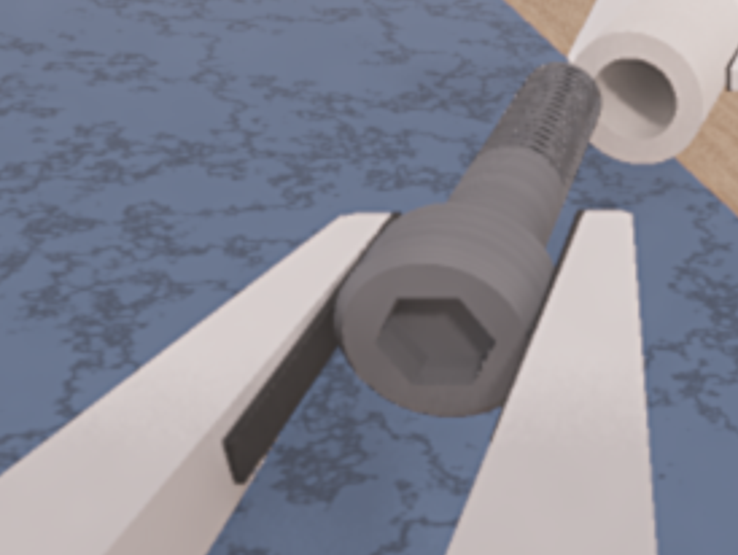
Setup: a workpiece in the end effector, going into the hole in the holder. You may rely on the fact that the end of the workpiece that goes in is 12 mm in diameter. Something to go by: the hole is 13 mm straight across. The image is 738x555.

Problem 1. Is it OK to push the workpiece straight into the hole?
Not yet. Tilt the workpiece's rear end 10° left, pivoting on its leading end. Shift the workpiece 9.8 mm right and 0.5 mm down in the image. Then slide it straight in.

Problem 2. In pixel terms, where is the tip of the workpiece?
(562, 99)

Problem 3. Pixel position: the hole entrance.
(634, 99)

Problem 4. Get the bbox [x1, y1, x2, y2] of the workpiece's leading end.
[522, 61, 602, 135]

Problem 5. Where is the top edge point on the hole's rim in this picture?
(631, 57)

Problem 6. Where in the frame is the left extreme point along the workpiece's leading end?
(523, 99)

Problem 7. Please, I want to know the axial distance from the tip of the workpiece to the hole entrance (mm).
2.8 mm

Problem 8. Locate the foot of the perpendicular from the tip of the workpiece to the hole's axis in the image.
(628, 106)

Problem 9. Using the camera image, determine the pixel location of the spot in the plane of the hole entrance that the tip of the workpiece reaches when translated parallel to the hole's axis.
(569, 92)
